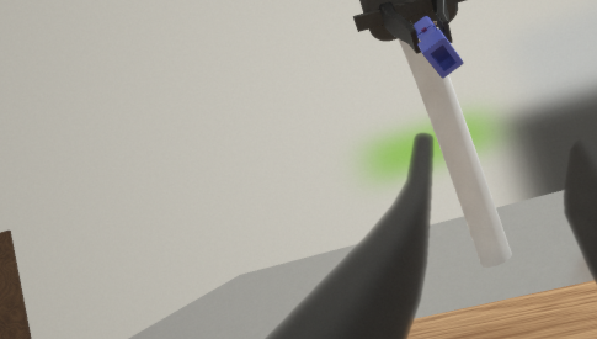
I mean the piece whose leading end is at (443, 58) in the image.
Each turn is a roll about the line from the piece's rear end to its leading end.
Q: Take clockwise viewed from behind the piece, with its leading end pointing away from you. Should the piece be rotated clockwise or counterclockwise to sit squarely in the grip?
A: Counterclockwise

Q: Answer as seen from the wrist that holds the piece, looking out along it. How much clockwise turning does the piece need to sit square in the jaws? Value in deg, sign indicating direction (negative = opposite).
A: -22
